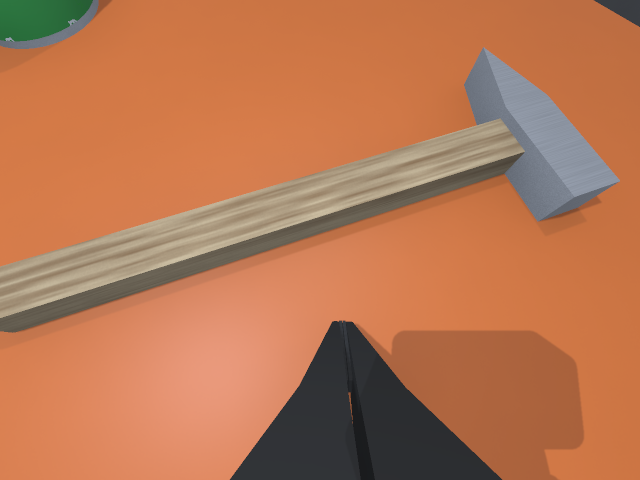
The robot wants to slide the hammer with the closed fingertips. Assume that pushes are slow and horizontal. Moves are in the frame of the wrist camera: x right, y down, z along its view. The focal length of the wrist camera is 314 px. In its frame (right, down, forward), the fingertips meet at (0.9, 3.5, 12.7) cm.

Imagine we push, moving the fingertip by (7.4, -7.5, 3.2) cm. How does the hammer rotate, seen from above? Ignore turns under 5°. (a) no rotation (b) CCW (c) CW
c

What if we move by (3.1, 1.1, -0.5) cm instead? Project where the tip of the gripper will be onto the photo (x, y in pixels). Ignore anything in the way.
(421, 358)

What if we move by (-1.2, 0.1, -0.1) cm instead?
(311, 328)

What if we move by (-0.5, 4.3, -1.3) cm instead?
(331, 452)
